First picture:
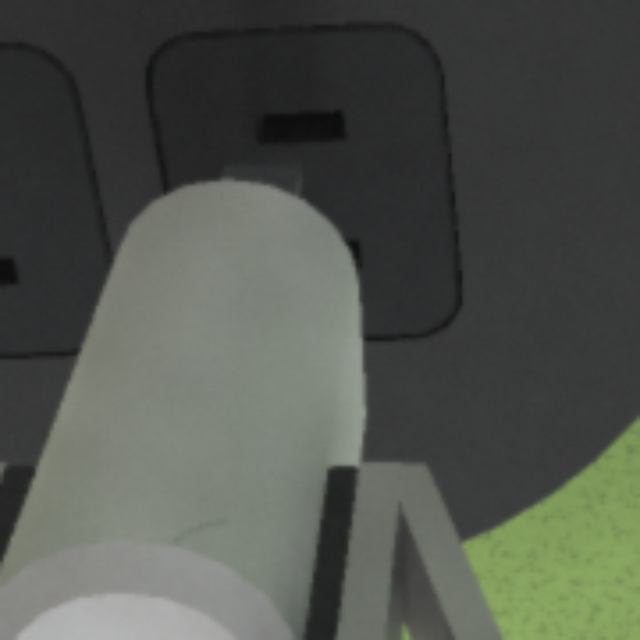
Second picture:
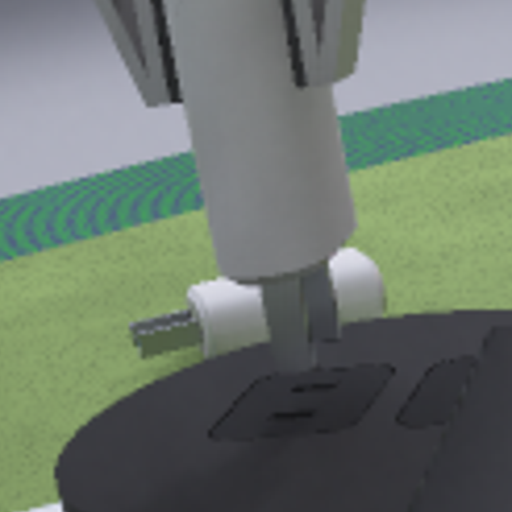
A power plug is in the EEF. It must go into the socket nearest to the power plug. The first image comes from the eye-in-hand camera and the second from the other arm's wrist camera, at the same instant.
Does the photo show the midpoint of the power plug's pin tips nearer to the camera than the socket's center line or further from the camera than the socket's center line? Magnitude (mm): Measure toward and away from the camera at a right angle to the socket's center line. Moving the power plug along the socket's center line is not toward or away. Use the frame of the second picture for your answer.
nearer, 0.7 mm

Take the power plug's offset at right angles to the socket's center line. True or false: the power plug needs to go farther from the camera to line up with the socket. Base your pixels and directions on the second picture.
True

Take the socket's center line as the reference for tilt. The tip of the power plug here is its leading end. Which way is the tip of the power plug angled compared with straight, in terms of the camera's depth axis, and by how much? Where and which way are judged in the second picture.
Away from the camera, 2°

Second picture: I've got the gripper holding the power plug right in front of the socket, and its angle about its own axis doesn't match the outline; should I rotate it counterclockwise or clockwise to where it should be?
Rotate it 3° counterclockwise.

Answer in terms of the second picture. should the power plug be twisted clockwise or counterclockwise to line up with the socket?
counterclockwise

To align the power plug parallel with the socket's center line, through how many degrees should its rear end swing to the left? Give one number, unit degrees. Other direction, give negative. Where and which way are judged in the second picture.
-1

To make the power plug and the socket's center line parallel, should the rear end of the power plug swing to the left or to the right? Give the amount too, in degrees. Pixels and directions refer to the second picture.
right, 1°
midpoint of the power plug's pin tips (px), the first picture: (269,239)
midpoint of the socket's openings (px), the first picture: (309,193)
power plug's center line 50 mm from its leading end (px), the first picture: (181,610)
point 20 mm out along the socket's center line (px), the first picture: (285,317)
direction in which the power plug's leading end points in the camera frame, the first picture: [0.00, -0.52, 0.86]
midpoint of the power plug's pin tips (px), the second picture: (311,356)
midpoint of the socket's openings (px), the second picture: (303,401)
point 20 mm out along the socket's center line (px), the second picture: (281,282)
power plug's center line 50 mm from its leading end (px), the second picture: (250,50)
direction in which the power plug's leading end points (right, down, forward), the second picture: [0.13, 0.91, 0.39]
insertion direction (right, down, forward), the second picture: [0.12, 0.93, 0.35]
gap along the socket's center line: 7.3 mm
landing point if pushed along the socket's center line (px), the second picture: (319,399)
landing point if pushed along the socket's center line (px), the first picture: (278,196)
